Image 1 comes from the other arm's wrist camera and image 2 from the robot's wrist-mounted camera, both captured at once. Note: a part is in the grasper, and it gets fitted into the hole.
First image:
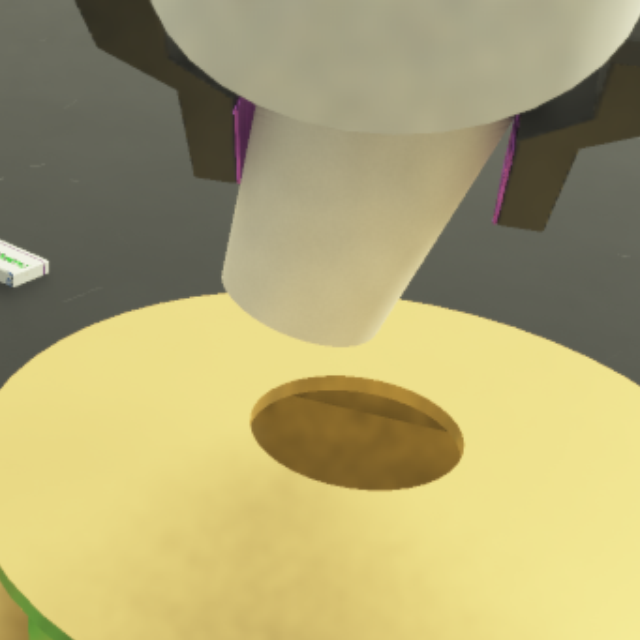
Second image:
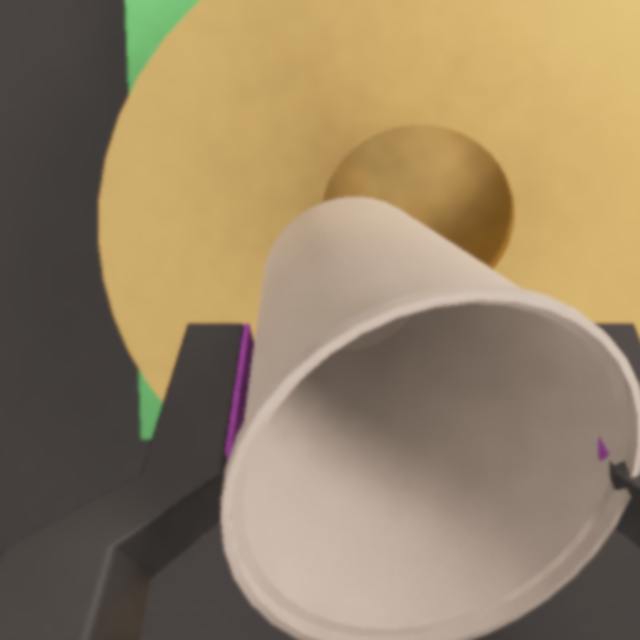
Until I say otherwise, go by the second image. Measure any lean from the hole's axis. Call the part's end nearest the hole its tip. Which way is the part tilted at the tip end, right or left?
Left
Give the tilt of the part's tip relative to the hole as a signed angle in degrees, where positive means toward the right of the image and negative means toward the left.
-13.4°
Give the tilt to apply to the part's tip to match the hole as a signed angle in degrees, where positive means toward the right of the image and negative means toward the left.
+13.4°
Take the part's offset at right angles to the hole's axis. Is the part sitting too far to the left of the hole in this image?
Yes
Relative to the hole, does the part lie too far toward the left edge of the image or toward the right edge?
It lies too far toward the left edge.
